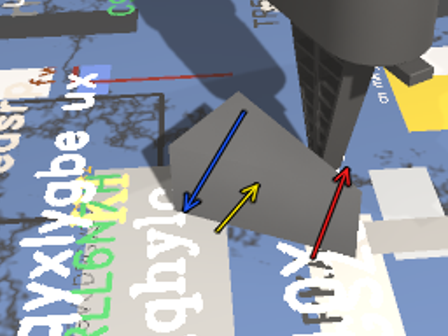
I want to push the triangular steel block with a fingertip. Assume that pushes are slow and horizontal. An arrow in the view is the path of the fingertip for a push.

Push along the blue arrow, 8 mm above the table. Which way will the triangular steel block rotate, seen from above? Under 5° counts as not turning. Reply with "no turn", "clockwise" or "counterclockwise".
counterclockwise
